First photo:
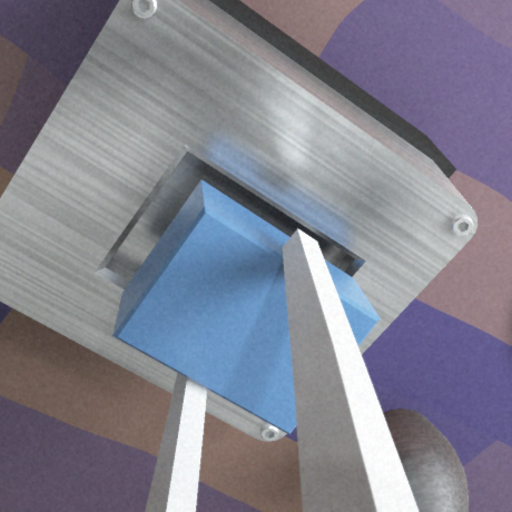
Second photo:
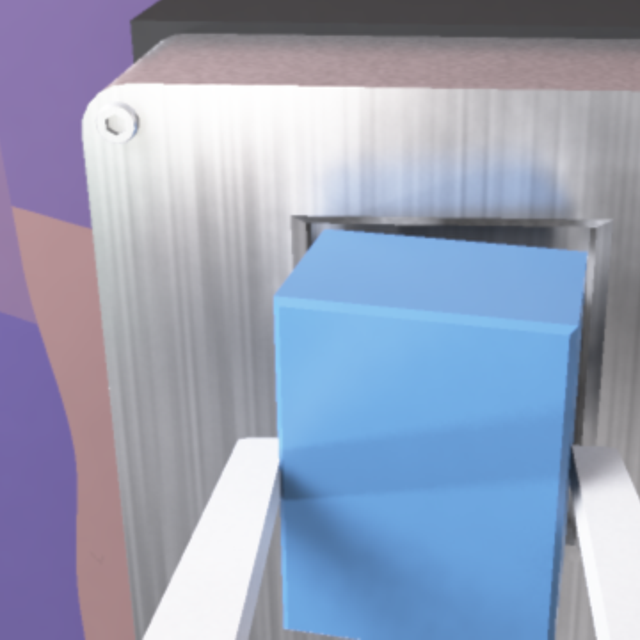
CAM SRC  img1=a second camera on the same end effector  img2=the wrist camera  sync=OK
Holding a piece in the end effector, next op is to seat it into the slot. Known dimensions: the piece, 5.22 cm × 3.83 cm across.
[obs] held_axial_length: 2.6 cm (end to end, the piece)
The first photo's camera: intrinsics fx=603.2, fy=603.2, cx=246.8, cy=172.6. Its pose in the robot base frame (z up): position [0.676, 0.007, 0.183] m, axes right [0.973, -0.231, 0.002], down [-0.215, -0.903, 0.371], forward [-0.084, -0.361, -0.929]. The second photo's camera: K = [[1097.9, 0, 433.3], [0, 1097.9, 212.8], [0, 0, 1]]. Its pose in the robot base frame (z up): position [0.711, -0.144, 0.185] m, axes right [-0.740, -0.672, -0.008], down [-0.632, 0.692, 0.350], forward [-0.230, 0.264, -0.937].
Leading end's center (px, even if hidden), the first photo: x=239, y=283
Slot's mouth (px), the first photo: x=229, y=266
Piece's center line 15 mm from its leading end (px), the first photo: x=245, y=308
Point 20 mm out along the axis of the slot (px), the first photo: x=227, y=307
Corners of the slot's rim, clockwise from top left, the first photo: x=186, y=153, x=356, y=262, x=266, y=364, x=103, y=271
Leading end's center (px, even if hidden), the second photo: x=449, y=396
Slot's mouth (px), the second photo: x=448, y=399
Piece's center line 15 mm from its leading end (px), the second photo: x=432, y=449
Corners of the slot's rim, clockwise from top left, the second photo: x=304, y=228, x=598, y=232, x=576, y=552, x=314, y=549
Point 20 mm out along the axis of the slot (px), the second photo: x=448, y=471
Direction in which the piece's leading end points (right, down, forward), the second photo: [0.18, -0.34, 0.92]
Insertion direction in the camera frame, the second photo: [0.01, -0.35, 0.94]
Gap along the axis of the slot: 5.5 mm
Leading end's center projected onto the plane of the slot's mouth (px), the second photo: x=449, y=379
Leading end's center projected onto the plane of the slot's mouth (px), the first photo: x=240, y=273
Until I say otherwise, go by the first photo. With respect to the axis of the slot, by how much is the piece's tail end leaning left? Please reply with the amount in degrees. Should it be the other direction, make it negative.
-5
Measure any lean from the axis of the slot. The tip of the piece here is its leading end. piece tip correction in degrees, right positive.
5
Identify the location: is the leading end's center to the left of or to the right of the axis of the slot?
Right
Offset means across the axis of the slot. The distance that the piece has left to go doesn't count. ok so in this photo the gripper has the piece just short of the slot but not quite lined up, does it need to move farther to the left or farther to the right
farther to the left
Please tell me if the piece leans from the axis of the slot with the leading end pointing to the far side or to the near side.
Far side
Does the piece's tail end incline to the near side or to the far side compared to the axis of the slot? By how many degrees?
8 deg to the near side
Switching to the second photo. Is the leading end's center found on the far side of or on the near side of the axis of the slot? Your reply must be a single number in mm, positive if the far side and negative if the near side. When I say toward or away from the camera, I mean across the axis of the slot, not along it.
-3.7
